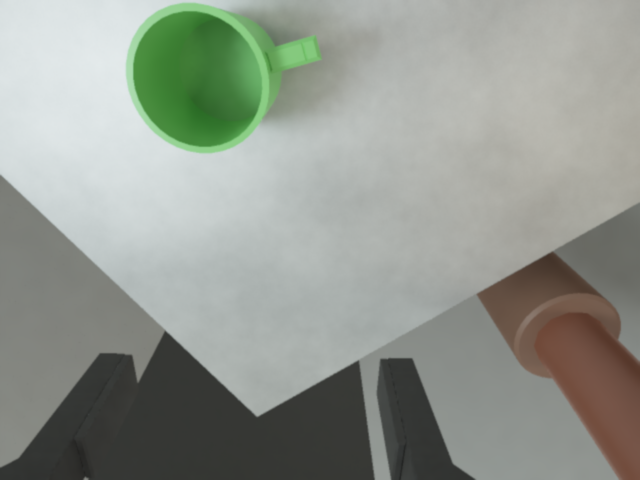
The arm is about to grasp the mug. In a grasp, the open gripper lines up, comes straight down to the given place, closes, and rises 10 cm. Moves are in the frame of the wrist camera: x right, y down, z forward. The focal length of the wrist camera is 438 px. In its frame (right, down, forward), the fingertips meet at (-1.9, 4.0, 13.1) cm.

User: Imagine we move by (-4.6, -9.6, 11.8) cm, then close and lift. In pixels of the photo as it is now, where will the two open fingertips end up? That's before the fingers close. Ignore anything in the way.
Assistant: (142, 140) and (269, 143)

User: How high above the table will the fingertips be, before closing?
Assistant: 7.2 cm

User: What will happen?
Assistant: It slips out as the fingers close.

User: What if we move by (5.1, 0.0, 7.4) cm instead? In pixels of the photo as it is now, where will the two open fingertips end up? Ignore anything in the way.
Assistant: (311, 324) and (464, 326)

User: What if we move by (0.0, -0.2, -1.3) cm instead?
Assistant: (116, 378) and (384, 383)

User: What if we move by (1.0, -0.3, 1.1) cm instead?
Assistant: (182, 352) and (405, 356)

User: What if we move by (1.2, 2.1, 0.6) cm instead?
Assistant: (182, 435) and (413, 438)

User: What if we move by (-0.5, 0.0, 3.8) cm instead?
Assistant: (166, 342) and (353, 345)

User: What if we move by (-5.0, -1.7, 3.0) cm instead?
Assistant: (33, 300) and (230, 304)

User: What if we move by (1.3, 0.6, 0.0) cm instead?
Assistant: (181, 393) and (422, 396)

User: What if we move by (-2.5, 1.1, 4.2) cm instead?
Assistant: (117, 368) and (301, 371)
